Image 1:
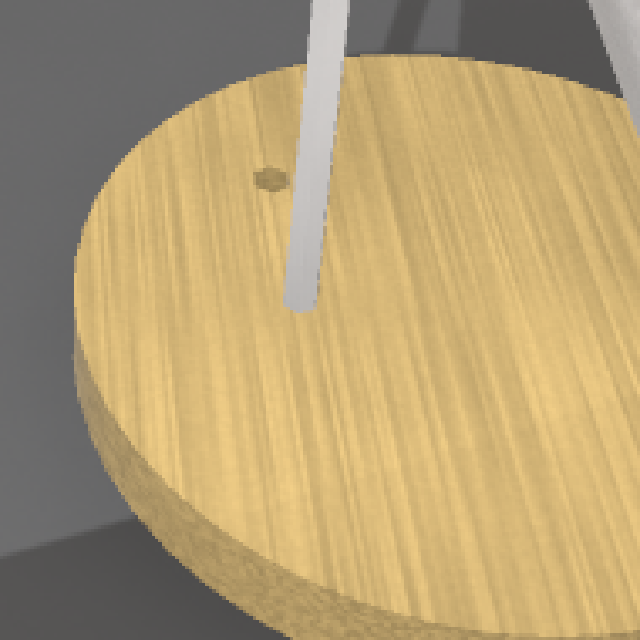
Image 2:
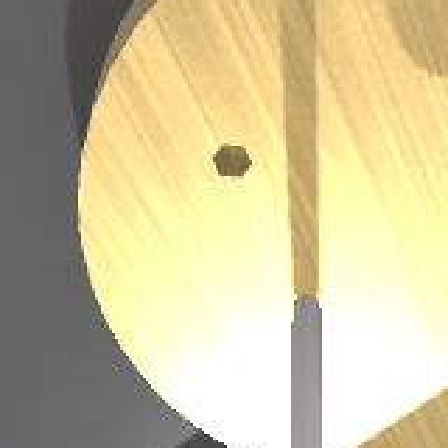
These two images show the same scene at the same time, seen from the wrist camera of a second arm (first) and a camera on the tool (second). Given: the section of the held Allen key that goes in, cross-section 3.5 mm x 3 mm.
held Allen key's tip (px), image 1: (299, 302)
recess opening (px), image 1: (271, 179)
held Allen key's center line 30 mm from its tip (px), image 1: (325, 58)
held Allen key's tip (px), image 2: (306, 305)
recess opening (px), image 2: (232, 161)
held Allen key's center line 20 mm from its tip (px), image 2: (307, 429)
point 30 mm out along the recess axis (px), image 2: (220, 351)
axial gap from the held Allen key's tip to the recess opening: 0.9 mm
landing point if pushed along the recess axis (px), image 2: (306, 300)
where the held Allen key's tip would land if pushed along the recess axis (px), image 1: (299, 308)
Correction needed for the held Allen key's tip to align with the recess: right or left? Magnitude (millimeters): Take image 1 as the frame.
left, 4.1 mm
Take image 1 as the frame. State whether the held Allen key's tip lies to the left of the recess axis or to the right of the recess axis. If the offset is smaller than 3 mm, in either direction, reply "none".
right
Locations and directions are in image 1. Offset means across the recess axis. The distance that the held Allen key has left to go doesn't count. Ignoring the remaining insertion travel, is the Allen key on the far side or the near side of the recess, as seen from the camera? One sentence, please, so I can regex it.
It is on the near side.
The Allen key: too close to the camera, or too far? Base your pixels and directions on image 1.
Too close
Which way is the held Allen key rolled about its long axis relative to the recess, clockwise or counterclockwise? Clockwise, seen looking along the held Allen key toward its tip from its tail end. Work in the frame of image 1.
clockwise
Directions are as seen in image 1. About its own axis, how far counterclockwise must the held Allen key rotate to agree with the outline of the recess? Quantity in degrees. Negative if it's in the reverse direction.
16
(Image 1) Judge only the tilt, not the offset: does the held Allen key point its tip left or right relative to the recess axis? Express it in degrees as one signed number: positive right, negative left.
0
